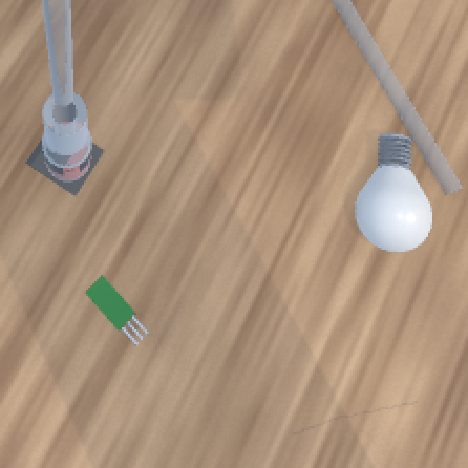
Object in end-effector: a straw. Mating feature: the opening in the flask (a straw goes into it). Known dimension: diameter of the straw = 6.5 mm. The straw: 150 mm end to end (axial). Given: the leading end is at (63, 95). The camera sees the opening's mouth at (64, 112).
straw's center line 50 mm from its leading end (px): (59, 47)
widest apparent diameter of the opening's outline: 25 px
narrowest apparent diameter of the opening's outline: 24 px
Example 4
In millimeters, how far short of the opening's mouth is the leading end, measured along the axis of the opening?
Hard to tell when looking along the axis: about 0 to 23 mm. A side view would settle it.
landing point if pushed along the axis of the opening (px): (63, 97)
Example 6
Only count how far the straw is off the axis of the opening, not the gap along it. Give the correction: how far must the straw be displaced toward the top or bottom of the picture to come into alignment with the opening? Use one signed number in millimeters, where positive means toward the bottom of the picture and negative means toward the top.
+5 mm
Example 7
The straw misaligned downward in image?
No
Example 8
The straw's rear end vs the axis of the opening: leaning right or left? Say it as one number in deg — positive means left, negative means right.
0
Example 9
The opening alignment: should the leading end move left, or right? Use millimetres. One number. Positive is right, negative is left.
0
